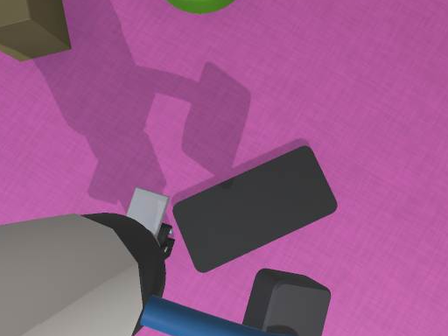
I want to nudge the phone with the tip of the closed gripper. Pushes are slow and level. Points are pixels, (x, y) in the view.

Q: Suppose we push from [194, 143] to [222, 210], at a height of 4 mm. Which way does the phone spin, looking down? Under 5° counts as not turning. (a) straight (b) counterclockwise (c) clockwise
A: b

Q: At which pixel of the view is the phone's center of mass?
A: [255, 207]
